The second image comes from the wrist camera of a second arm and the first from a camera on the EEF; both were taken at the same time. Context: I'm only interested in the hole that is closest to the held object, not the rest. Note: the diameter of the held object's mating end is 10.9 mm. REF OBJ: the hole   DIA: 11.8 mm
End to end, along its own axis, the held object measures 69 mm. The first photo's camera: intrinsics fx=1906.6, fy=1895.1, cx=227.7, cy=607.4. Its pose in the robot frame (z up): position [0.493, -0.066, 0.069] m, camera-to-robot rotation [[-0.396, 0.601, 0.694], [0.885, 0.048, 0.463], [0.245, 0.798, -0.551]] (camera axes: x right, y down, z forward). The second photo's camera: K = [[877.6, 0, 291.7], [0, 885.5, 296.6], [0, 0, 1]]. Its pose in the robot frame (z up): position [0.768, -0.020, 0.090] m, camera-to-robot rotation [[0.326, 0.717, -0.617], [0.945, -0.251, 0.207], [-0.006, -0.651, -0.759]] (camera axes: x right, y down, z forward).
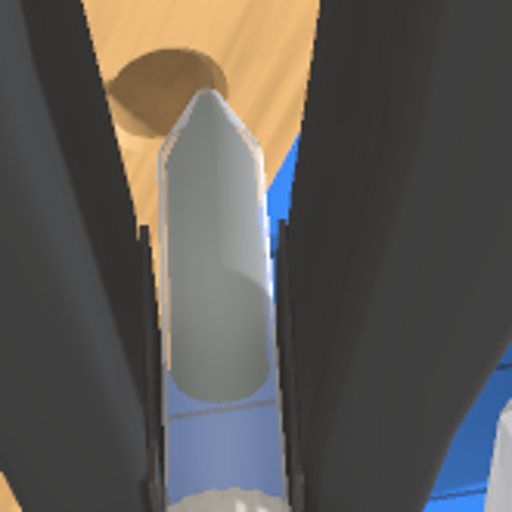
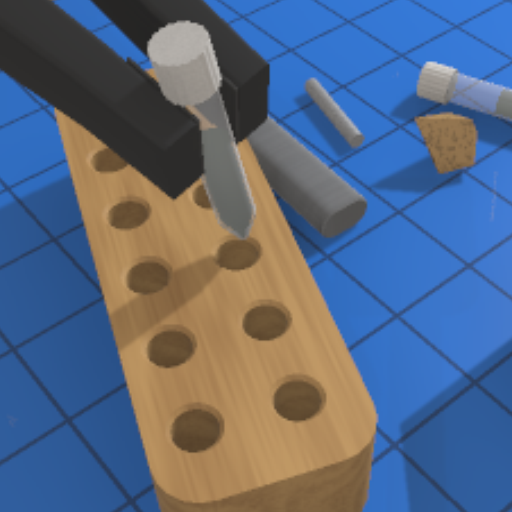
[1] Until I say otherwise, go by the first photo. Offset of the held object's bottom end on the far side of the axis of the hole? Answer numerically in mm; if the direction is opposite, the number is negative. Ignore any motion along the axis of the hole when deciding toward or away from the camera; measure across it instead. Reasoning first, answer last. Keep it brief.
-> The first photo: tip at (207, 98), hole at (163, 101)
The second photo: tip at (243, 235), hole at (236, 252)
Let g be the gap along the axis, d the offset away from the first photo's camera, and s the offset to the right in the first photo
s ≈ 4.4 mm
In the first photo it looks 1.2 mm out along the axis: 0.67 g + 0.75 d - 0.01 s = 1.2
In the second photo it looks 4.4 mm out along the axis: 0.69 g - 0.45 d + 0.57 s = 4.4
Solving: g = 2.4 mm, d = -0.5 mm
=> -0.5
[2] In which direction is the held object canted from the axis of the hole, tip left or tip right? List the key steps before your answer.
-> Tip at (207, 98)
50 mm back along its center line: (225, 468)
If it were straight, that would be at (339, 454)
The difference has a component of 111.8 px left
At about 11.08 px/mm, that's 111.8 / 11.08 = 10.1 mm
Its back end leans asin(10.1 / 50) = 12° that way, so its tip points right
=> Right
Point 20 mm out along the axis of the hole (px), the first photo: (209, 230)
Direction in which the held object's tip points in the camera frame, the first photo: [-0.04, -0.82, 0.57]
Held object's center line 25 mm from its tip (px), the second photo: (223, 177)
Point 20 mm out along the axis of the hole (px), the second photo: (232, 198)
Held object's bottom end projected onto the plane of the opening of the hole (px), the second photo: (244, 241)
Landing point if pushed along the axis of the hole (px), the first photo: (201, 83)
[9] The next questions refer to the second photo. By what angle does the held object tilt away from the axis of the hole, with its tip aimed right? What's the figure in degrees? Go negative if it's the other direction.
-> 9
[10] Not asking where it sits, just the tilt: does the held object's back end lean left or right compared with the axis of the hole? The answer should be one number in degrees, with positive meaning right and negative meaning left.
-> -9
